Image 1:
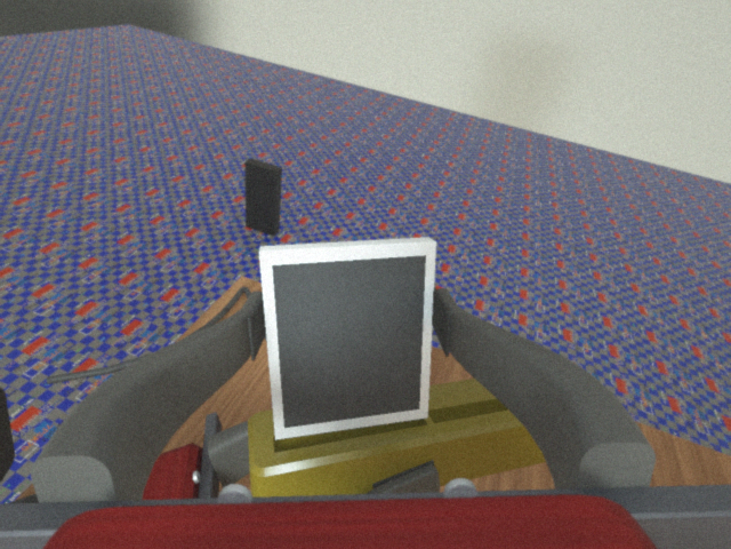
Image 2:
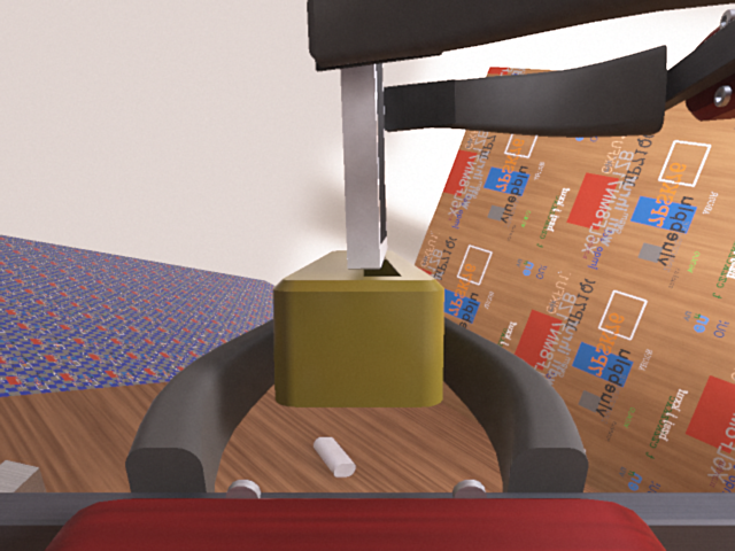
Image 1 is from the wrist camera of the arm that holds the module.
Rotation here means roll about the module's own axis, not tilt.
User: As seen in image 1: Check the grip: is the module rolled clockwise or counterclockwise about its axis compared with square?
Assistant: counterclockwise

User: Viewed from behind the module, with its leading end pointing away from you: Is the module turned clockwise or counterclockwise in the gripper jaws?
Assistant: counterclockwise

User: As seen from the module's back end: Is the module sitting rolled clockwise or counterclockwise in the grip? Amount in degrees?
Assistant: counterclockwise, 10°
